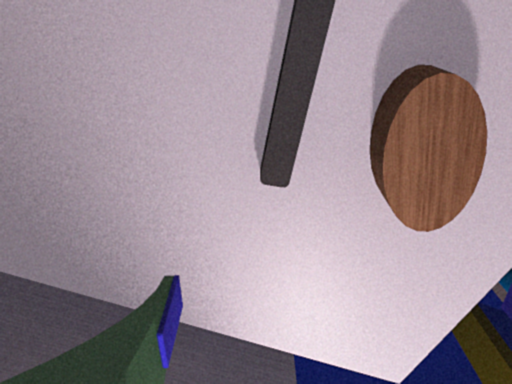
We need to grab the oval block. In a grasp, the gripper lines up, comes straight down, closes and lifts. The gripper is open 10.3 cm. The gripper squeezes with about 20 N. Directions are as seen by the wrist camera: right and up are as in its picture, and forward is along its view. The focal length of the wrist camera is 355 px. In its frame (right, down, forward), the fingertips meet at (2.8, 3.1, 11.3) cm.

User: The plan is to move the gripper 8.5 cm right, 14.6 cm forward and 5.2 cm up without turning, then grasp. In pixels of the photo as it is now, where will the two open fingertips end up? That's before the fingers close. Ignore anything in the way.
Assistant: (340, 163) and (481, 163)

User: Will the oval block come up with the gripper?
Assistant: Yes.

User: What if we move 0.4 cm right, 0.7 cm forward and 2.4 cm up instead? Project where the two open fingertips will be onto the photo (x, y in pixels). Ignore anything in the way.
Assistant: (196, 212) and (502, 213)

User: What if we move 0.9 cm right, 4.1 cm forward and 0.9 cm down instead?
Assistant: (221, 283) and (459, 284)

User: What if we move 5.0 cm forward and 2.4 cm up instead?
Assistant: (203, 206) and (429, 207)

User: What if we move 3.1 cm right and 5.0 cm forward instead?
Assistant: (271, 259) and (496, 260)
